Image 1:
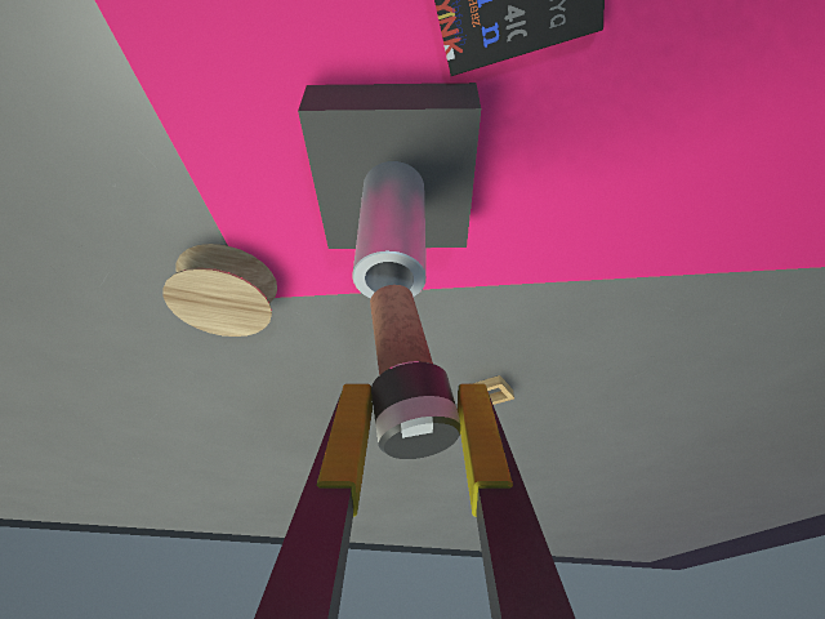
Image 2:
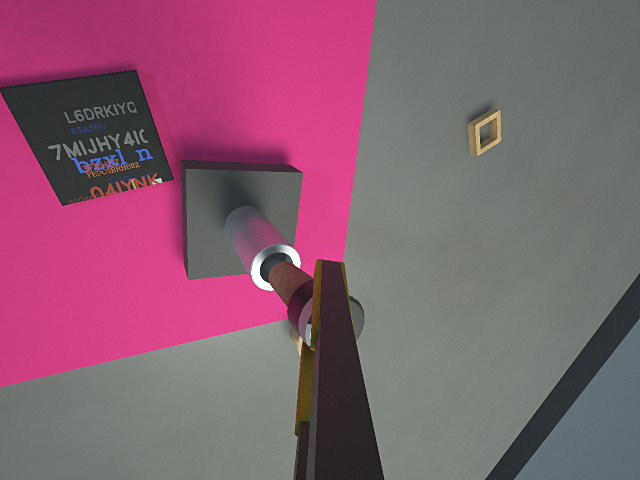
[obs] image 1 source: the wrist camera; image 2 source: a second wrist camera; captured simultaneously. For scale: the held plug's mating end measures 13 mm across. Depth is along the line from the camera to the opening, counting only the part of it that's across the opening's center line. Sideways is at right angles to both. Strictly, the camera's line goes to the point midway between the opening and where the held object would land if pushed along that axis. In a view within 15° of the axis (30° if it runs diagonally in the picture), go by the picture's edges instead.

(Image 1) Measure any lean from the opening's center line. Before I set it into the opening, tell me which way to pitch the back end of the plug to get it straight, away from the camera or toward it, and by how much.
Away from the camera by 3°

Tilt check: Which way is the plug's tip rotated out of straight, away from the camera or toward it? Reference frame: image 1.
The tip is rotated 3° away from the camera.

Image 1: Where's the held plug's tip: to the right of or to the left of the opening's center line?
right

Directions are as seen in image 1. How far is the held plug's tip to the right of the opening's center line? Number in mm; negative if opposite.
0.9

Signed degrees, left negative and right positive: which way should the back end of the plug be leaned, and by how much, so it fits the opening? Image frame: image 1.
-10°

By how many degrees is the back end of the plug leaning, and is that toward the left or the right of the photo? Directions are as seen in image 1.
10°, toward the right.
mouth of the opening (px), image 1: (389, 279)
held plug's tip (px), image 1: (391, 300)
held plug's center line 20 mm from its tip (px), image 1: (404, 359)
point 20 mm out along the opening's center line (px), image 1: (386, 335)
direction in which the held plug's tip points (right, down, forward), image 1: [-0.18, -0.75, 0.63]
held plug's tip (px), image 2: (283, 276)
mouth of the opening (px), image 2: (276, 268)
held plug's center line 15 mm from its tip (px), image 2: (299, 291)
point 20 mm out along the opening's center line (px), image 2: (296, 295)
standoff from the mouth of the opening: 8.1 mm
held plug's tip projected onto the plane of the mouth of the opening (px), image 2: (276, 266)
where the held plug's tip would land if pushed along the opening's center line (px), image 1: (392, 278)
